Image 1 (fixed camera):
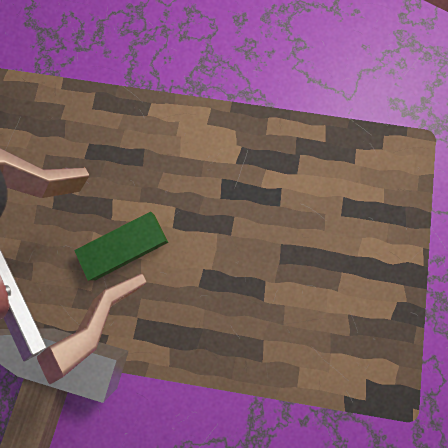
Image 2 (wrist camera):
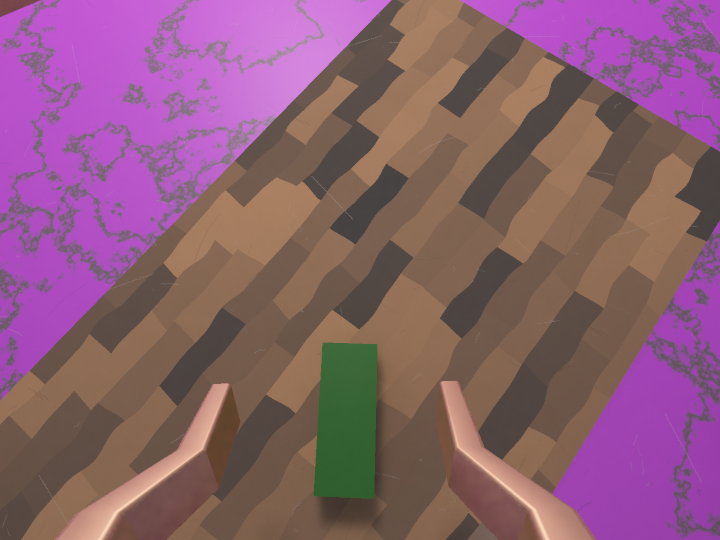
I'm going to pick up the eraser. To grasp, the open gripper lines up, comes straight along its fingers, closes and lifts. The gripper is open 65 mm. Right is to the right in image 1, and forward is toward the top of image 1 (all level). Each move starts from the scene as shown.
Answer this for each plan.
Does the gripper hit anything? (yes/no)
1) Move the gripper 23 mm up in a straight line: no
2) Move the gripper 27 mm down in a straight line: no
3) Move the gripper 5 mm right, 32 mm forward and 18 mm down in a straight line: no
